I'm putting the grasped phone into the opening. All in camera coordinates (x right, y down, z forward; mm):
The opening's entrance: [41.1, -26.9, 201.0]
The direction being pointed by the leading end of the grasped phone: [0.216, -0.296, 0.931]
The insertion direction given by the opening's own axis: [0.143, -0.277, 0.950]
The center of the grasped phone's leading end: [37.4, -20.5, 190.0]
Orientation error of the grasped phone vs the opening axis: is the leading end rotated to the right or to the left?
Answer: right

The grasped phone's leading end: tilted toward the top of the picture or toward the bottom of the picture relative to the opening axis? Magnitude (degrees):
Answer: 1° up

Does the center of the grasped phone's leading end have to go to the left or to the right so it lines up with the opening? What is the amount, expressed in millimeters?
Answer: 1.9 mm right

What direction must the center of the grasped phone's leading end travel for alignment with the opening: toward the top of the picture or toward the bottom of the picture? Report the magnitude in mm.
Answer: 3.1 mm up
